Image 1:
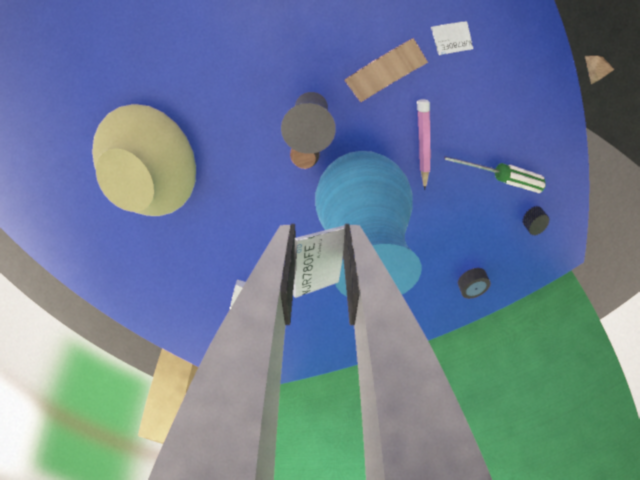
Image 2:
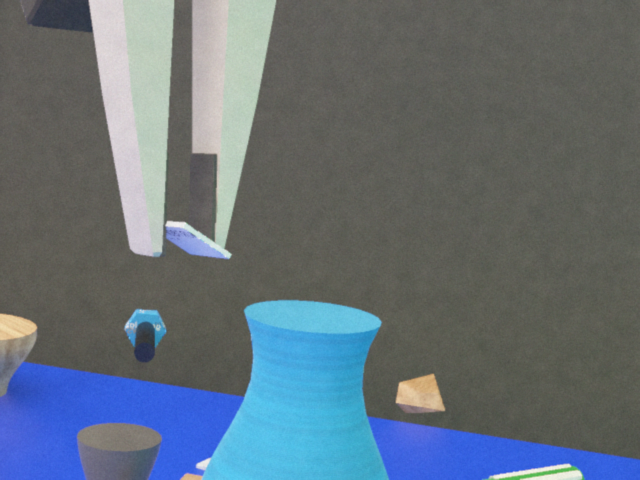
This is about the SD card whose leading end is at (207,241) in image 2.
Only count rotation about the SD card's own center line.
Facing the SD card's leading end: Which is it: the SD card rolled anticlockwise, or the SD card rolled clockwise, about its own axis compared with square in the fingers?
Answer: clockwise
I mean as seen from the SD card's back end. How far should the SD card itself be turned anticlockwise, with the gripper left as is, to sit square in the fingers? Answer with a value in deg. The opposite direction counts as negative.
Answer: -31
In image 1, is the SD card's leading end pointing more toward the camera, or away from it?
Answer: away
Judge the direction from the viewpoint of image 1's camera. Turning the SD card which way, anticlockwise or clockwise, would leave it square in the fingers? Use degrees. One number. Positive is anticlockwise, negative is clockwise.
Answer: -31
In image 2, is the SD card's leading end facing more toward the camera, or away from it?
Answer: toward
